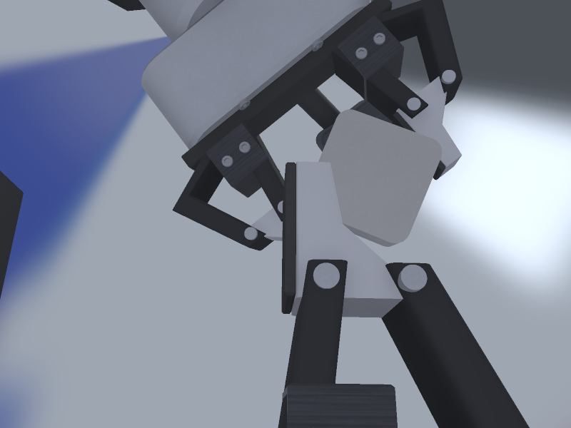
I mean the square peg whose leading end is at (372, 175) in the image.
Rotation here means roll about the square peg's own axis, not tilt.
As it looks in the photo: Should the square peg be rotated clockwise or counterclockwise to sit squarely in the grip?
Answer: Clockwise

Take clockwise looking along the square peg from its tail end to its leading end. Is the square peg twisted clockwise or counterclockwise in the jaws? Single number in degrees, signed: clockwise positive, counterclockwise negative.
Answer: +29

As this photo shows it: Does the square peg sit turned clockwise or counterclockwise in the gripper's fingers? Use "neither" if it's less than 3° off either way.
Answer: Counterclockwise
